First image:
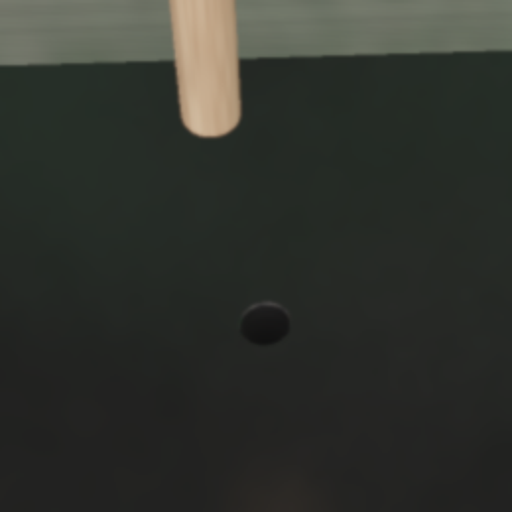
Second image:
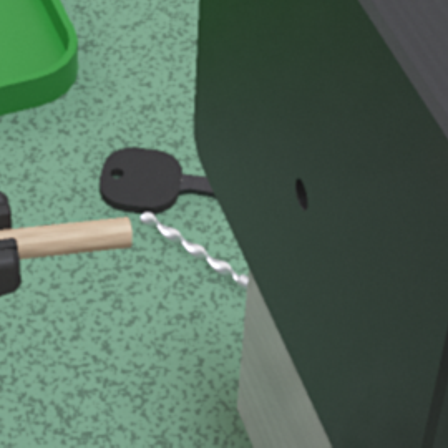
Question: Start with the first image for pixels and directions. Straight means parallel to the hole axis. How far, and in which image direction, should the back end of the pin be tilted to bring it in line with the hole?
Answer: 3.6° to the left

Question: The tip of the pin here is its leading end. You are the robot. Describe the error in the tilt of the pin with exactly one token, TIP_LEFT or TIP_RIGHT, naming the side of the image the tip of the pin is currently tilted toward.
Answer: TIP_LEFT

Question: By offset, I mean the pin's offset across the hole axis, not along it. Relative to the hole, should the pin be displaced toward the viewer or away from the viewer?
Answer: Away from the viewer

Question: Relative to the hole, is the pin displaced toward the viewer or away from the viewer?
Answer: Toward the viewer

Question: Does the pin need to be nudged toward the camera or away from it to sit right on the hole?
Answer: Away from it

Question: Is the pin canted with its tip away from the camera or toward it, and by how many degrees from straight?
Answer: Tip away from the camera, 5.0°

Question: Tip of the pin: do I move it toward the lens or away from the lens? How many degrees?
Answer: Toward the lens, 5.0°

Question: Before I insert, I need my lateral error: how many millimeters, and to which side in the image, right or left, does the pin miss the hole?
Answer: 2.1 mm, left

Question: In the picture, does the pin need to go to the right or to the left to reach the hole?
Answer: It needs to go to the right.

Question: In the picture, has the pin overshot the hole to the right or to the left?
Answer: It has overshot to the left.
